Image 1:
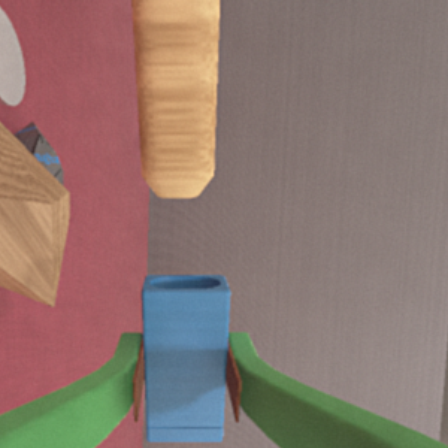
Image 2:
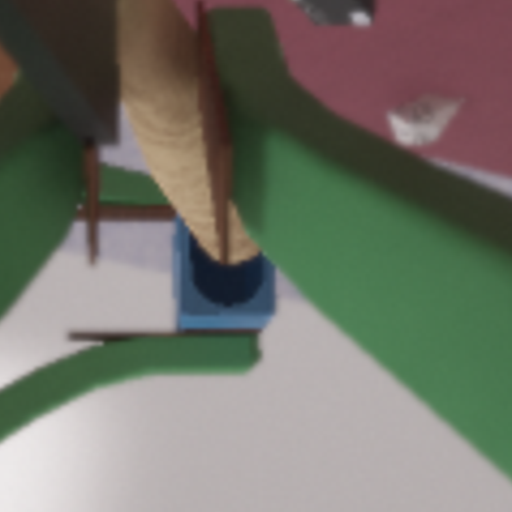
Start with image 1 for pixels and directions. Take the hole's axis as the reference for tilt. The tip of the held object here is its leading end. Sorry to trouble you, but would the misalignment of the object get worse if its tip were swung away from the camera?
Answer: Yes

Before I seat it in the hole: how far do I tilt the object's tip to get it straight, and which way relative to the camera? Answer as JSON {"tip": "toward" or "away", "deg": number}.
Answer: {"tip": "toward", "deg": 11}

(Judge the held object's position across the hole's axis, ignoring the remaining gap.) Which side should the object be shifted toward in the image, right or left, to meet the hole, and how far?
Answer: Right, 1.8 mm
